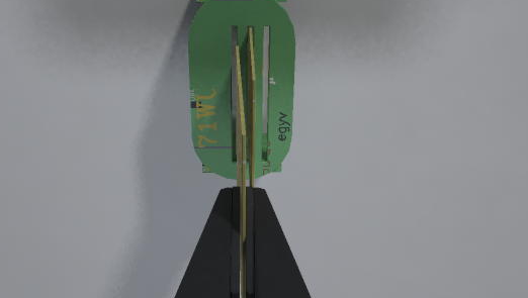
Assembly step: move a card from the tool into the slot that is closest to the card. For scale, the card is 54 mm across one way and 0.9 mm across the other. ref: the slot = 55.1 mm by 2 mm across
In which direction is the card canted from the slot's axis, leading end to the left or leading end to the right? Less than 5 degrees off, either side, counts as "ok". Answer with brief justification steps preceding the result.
Leading end at (237, 120)
50 mm back along its center line: (240, 178)
If it were straight, that would be at (238, 190)
The difference has a component of 2.5 px to the right
At about 3.43 px/mm, that's 2.5 / 3.43 = 0.7 mm
Its tail end leans asin(0.7 / 50) = 1° that way, so its leading end points to the left
So: ok

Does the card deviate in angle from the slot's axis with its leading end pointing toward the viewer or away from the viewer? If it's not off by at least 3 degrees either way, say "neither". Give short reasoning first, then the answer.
If it were straight, the card would be seen about 24° from end-on
It's seen about 19° from end-on
Its tail end leans 24 - 19 = 5° toward the viewer, so its leading end points away from the viewer
So: Away

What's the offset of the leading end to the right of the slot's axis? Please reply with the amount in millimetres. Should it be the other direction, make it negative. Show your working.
Leading end at (237, 120), slot at (234, 98)
Gap along the axis ≈ 18.9 mm
Pushed straight in, it lands at (237, 100)
Its miss has a component of 2.8 px to the right
Scale that way ≈ 2.62 px/mm
Offset = 2.8 / 2.62 = 1.1 mm
So: 1.1

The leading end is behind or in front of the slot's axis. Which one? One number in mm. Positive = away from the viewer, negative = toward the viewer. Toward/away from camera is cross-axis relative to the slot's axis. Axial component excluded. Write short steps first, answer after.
Leading end at (237, 120), slot at (234, 98)
Gap along the axis ≈ 18.9 mm
Pushed straight in, it lands at (237, 100)
Its miss has a component of 2.4 px away from the viewer
Scale that way ≈ 2.44 px/mm
Offset = 2.4 / 2.44 = 1.0 mm
So: 1.0

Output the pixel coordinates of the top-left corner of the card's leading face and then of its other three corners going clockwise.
(235, 49), (238, 49), (239, 185), (236, 185)

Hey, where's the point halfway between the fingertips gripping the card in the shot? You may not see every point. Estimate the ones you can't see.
(242, 195)

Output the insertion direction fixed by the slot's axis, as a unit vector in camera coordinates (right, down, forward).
[-0.01, -0.50, 0.87]

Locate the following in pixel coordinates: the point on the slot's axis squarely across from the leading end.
(234, 118)
